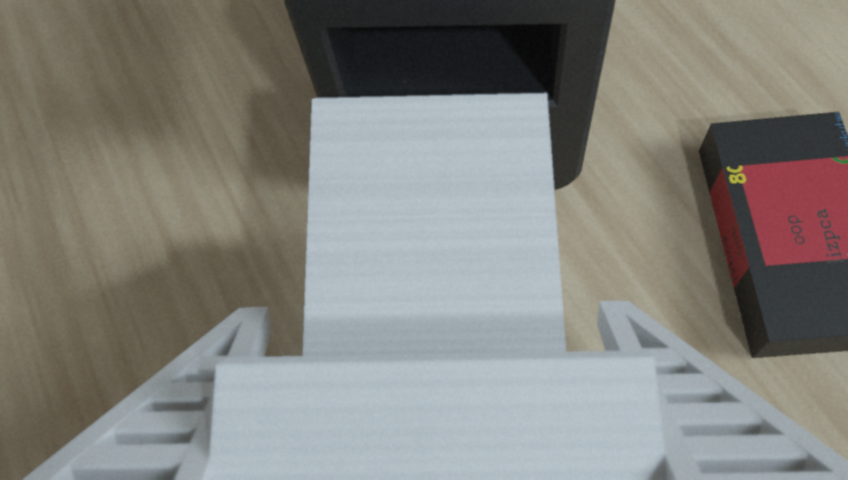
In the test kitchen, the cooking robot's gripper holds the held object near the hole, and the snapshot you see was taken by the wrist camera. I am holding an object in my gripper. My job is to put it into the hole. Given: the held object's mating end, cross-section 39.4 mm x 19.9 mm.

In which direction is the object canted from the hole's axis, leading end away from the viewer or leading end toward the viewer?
toward
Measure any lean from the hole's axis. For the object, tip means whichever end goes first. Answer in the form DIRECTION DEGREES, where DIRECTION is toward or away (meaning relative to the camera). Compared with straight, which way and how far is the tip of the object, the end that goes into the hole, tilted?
toward 7
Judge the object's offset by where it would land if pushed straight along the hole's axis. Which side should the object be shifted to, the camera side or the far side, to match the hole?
The far side, 2 mm.
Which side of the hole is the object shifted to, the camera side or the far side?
The camera side, 2 mm.
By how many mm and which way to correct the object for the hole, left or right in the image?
2 mm right
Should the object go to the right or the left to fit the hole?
It should go to the right.
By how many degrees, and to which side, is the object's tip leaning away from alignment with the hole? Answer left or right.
4 degrees, left
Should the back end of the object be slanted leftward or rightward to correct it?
It should be slanted leftward.
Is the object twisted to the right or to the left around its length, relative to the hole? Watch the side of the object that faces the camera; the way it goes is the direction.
right
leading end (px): (429, 123)
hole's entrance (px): (445, 69)
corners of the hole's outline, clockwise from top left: (325, 31), (561, 27), (552, 103), (346, 105)
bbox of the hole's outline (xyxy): [325, 27, 561, 105]
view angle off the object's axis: 63°
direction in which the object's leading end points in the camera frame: [-0.01, -0.95, 0.32]
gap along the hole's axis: 13 mm
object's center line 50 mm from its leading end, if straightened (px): (413, 398)
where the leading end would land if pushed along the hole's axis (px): (433, 63)
